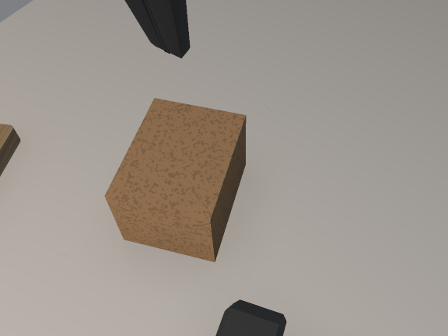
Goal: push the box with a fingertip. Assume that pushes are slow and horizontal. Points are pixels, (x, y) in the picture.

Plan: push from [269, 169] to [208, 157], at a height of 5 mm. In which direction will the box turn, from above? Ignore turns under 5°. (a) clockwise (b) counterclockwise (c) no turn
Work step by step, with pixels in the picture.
In the picture, it goes mostly left.
The center of mass is at [184, 178]. Projected to the push's height, it's at [187, 196].
The push's line passes above the center of mass.
Pushing left, above the center of mass, turns it counterclockwise.
Answer: b
